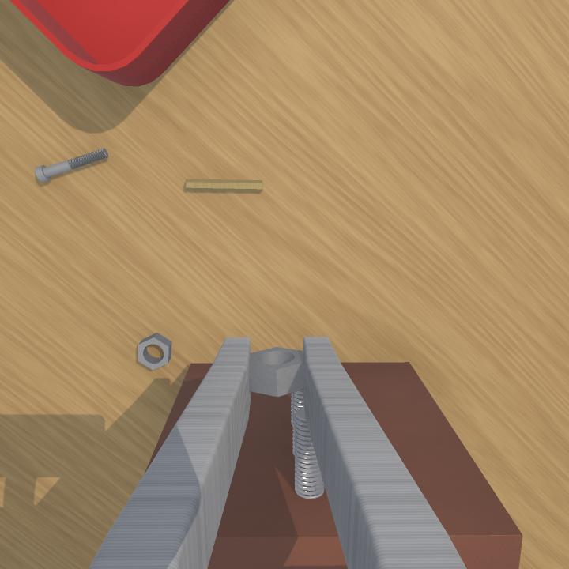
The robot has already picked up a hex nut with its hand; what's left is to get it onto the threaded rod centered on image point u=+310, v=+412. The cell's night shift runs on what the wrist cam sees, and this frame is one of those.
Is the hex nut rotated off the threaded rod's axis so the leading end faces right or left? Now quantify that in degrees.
right, 3°
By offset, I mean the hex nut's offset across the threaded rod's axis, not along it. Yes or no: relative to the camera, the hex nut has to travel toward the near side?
No
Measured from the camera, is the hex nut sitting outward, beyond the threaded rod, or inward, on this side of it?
Inward
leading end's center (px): (277, 384)
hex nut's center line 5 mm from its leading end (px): (276, 368)
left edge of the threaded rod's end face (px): (295, 412)
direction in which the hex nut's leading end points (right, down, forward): [0.05, 0.97, 0.23]
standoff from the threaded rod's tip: 12.2 mm
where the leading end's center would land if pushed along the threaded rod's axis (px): (277, 421)
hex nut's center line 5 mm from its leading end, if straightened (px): (277, 368)
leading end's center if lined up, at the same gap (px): (311, 376)
